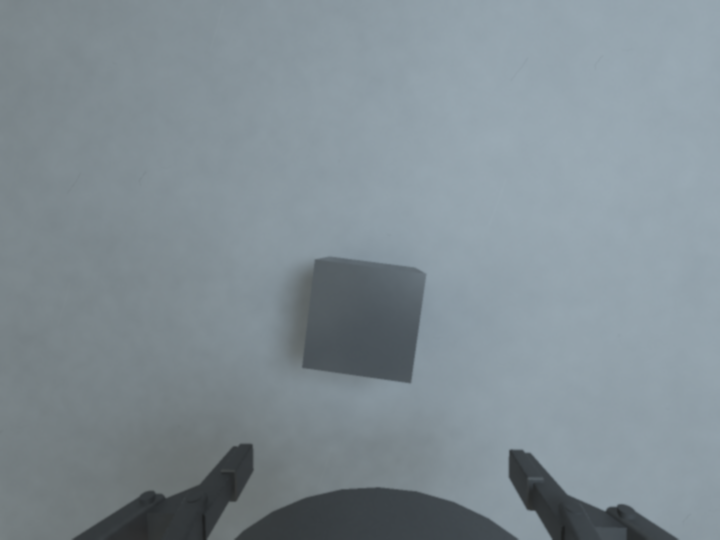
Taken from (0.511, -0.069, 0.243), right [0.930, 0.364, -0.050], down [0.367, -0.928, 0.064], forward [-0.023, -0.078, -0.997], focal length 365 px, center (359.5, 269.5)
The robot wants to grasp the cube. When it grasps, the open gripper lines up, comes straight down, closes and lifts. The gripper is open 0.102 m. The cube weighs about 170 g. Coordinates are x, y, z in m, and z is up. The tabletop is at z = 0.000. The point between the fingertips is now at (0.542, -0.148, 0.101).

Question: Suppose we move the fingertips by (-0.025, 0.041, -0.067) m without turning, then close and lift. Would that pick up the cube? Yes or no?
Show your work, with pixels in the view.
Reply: Open fingertips: (277, 313) and (454, 314)
Their height above the table: 0.035 m
Way in: clear.
The fingers overlap it by 0.023 m from their tips.
Width at the pads: 0.058 m
Once gripped, the pads press on it about 5° from head-on.
Weight: about 170 g
Center of mass: (365, 311), 0.000 m horizontally from the middle of where it's gripped
The pads can hold that.
Answer: Yes

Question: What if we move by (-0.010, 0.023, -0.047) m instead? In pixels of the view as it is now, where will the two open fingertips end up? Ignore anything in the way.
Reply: (280, 361) and (475, 363)

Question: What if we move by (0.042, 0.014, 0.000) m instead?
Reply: (361, 465) and (623, 472)

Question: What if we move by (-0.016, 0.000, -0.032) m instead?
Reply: (245, 408) and (453, 411)

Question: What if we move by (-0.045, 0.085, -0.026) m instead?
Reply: (245, 225) and (467, 223)
